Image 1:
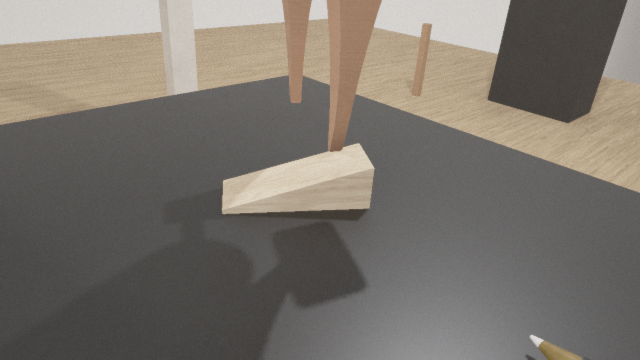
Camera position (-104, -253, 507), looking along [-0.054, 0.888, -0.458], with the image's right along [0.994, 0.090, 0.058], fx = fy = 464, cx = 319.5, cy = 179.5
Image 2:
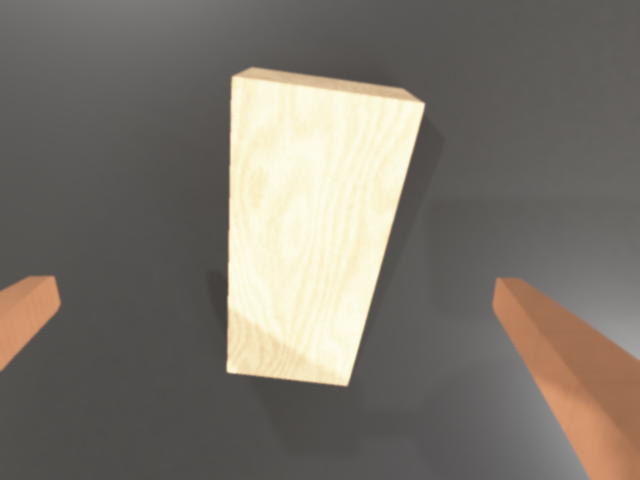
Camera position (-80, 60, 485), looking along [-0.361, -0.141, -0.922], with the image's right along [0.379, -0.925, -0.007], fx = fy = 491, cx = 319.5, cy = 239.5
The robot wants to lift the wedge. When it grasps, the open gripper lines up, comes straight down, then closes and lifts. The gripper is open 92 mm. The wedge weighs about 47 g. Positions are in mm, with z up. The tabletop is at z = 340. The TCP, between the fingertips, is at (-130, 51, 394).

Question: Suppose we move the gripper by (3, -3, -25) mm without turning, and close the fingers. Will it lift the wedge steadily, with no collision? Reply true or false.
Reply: false
